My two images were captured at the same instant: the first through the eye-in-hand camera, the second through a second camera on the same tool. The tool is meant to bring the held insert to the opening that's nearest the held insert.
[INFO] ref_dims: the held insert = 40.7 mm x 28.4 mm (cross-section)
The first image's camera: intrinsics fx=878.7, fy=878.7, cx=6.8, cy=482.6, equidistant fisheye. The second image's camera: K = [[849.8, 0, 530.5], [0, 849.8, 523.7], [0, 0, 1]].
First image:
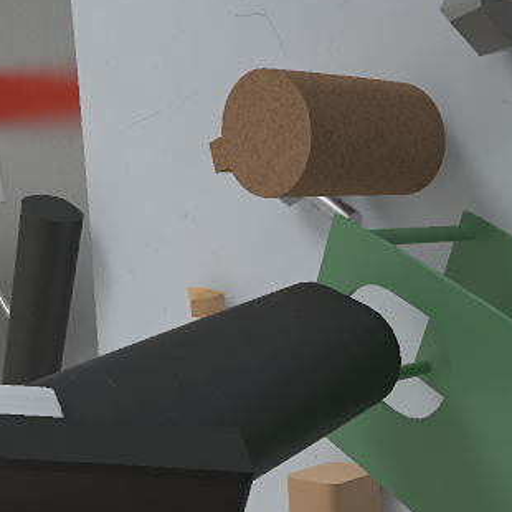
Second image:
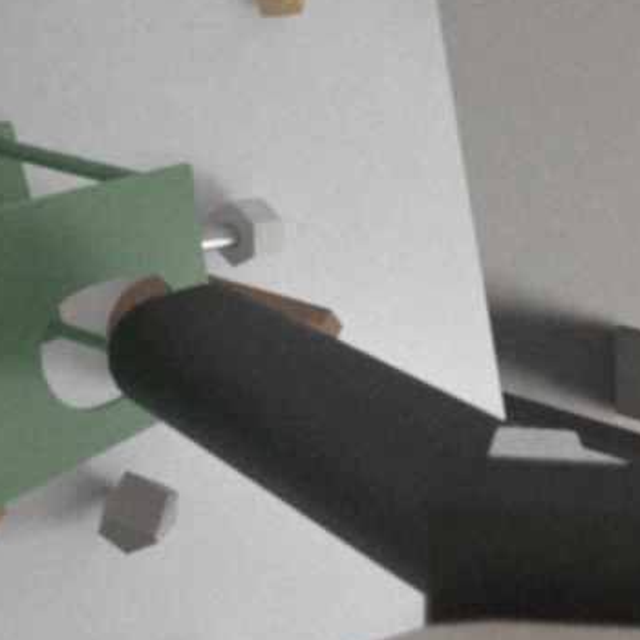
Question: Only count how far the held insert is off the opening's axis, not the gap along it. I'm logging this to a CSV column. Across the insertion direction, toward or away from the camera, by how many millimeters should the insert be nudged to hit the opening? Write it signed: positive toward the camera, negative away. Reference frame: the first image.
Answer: 6
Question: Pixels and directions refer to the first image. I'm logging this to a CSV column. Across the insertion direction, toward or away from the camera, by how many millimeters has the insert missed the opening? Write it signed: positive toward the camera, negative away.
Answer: -6
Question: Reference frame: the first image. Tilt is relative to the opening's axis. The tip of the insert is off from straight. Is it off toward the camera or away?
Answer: away
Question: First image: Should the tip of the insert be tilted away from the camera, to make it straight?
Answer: No
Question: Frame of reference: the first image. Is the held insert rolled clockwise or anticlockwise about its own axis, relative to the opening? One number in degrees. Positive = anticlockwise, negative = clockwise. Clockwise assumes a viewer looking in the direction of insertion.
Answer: 1
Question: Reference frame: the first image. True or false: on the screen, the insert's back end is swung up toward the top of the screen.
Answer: False
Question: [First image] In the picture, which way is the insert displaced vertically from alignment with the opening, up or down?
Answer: Up
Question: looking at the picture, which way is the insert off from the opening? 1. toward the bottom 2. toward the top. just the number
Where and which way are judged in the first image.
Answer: 2
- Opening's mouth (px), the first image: (389, 351)
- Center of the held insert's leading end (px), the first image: (334, 343)
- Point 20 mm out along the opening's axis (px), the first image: (340, 361)
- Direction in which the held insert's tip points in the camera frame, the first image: [0.76, -0.35, 0.54]
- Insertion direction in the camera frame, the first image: [0.89, -0.22, 0.39]
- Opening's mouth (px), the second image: (118, 341)
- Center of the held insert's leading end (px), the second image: (187, 345)
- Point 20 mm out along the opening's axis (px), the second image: (180, 361)
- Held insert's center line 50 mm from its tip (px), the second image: (314, 418)
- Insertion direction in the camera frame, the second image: [-0.89, -0.32, 0.32]
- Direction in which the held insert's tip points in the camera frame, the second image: [-0.76, -0.42, 0.49]
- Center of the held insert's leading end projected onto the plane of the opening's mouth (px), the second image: (143, 331)
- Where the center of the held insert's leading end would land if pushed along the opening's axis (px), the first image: (369, 337)
